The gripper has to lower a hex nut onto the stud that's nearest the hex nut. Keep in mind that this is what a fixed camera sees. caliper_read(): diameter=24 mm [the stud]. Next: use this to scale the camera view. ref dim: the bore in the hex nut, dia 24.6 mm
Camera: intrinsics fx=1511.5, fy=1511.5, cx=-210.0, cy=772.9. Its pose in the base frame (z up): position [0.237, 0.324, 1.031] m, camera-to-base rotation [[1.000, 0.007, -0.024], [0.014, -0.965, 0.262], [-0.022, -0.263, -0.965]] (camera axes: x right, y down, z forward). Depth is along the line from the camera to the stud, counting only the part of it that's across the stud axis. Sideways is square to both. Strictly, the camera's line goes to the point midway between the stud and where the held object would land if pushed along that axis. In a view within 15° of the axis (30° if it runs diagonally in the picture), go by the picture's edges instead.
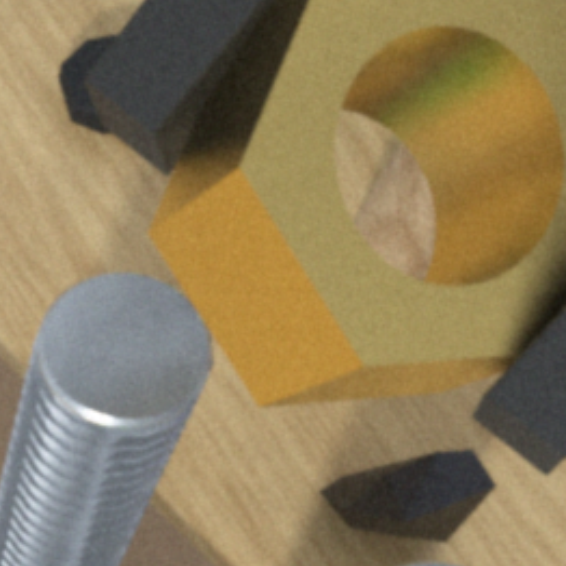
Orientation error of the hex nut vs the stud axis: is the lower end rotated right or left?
left
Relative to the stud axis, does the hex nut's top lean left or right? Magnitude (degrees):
19 degrees right
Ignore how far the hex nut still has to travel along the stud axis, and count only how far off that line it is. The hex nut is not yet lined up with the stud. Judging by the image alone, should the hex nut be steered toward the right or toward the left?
Toward the left
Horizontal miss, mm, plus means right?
16.9 mm
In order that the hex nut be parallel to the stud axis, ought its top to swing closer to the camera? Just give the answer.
no
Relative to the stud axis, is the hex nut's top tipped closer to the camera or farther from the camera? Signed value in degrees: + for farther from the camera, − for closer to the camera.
-11
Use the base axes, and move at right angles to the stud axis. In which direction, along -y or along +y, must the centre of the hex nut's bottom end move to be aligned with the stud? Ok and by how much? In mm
5.5 mm +y
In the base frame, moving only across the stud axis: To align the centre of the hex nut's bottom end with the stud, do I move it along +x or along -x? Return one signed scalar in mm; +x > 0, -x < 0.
-16.0
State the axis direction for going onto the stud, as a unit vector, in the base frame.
[0.00, 0.00, -1.00]
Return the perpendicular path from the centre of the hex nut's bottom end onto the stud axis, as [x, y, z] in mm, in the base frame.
[-16.0, 5.5, 0.0]
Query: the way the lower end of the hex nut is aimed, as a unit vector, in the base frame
[-0.22, 0.29, -0.93]
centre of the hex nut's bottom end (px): (334, 223)
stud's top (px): (125, 345)
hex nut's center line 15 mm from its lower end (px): (417, 176)
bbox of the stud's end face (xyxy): [43, 273, 207, 419]
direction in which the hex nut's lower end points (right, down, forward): [-0.20, -0.04, 0.98]
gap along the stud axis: 34.1 mm
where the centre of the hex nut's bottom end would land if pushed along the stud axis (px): (250, 383)
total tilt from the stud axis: 22 degrees
